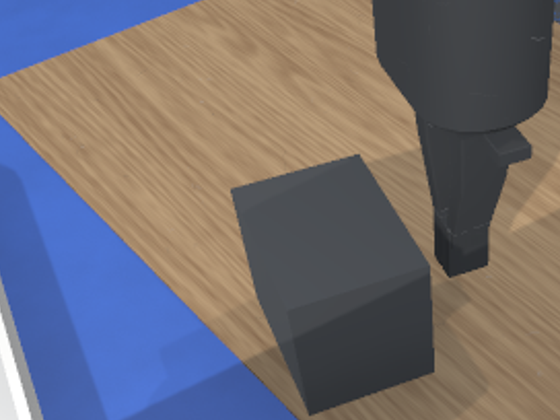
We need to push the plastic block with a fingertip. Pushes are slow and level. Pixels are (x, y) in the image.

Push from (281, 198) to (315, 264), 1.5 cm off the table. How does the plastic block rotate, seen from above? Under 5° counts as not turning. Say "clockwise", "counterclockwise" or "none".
none
